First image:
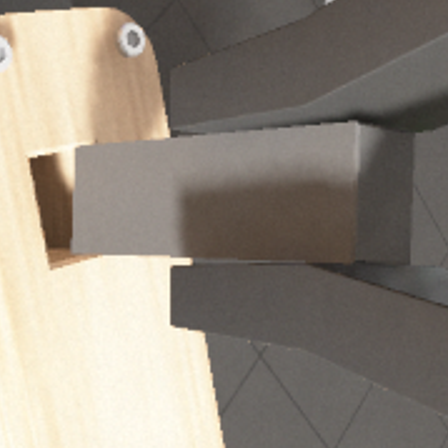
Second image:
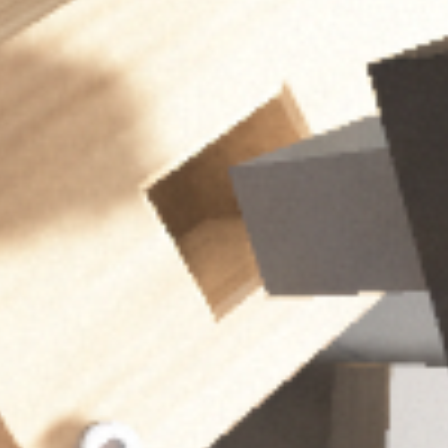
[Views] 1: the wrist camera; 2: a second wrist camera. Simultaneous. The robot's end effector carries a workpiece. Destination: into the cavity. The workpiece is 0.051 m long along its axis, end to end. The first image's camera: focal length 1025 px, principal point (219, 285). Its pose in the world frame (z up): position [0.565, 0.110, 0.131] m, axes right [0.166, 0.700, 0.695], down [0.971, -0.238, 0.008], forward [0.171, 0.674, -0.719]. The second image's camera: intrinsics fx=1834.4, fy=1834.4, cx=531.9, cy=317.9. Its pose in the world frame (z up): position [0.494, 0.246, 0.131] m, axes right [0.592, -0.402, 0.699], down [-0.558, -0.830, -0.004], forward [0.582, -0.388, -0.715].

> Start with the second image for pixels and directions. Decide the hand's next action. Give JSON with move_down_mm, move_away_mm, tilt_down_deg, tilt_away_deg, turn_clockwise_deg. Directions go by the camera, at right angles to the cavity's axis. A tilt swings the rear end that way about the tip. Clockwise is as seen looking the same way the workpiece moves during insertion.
{"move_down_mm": -0.9, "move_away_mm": -0.4, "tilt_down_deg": 1, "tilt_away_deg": -2, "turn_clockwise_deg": -14}
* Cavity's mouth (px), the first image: (73, 203)
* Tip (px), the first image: (101, 202)
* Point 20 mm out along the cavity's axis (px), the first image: (158, 196)
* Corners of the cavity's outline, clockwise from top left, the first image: (31, 157), (93, 145), (112, 247), (52, 263)
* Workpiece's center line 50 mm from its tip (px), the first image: (375, 196)
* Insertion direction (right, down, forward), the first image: [-0.70, -0.01, 0.72]
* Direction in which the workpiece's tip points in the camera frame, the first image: [-0.70, -0.04, 0.71]
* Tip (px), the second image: (315, 205)
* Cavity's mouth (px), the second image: (250, 200)
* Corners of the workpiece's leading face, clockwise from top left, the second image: (224, 168), (363, 116), (398, 238), (264, 299)
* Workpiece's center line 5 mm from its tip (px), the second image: (355, 201)
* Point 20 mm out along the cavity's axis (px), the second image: (402, 187)
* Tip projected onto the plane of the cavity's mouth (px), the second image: (255, 209)
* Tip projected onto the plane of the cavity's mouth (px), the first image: (68, 204)

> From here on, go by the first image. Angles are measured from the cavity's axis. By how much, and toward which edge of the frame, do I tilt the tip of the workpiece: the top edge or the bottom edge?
2° toward the bottom edge

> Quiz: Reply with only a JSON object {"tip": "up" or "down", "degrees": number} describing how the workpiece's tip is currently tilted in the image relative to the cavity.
{"tip": "up", "degrees": 2}
